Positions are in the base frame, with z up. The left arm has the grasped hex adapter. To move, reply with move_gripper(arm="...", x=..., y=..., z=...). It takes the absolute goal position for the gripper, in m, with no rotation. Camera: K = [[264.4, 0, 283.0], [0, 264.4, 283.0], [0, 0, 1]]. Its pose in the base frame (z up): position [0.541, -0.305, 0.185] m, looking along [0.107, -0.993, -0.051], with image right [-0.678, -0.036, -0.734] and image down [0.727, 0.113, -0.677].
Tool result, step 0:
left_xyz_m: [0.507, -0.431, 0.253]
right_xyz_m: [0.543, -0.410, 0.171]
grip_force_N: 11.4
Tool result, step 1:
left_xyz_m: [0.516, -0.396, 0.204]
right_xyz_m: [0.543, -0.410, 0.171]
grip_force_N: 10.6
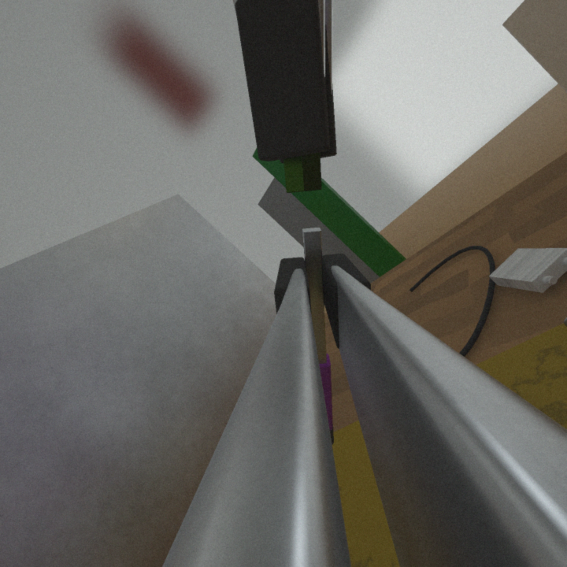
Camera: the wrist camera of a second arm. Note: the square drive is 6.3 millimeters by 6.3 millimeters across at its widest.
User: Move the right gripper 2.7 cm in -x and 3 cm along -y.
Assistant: move_gripper(arm="right", x=0.516, y=-0.440, z=0.171)
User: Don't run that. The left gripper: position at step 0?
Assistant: [0.507, -0.431, 0.253]
